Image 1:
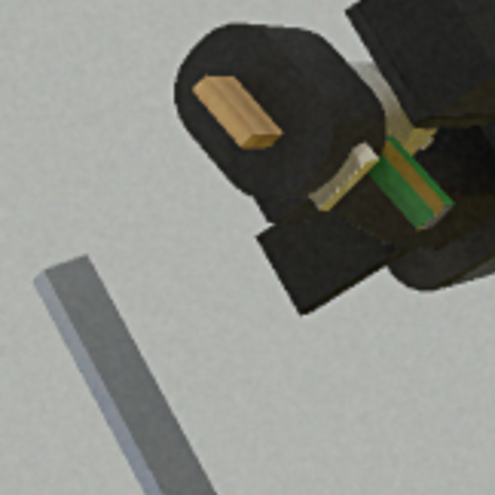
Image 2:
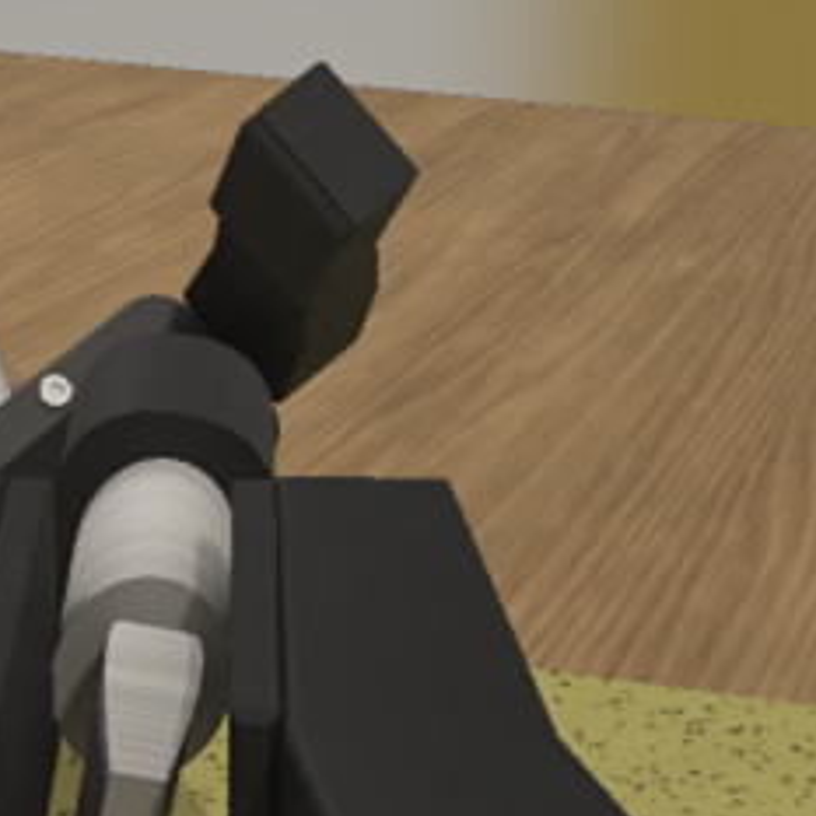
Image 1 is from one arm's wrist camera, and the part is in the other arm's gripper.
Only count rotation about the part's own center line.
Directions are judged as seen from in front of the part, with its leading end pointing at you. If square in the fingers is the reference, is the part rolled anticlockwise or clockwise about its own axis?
Anticlockwise
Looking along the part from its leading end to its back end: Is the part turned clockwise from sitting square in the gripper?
No
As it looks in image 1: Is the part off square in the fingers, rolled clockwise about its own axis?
No
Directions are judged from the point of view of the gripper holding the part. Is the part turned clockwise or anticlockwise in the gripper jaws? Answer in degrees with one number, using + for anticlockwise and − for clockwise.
-11
